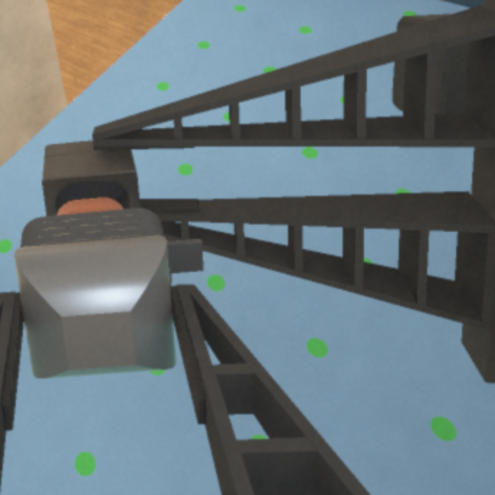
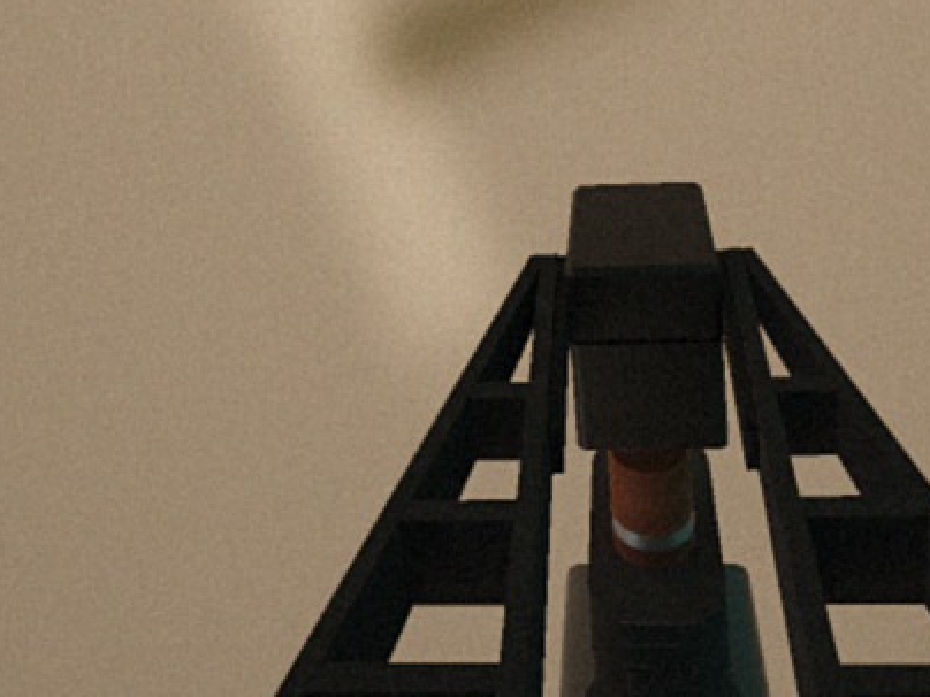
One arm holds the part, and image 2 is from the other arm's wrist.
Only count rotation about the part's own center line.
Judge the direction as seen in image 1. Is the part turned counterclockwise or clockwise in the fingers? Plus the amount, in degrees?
Counterclockwise, 3 degrees
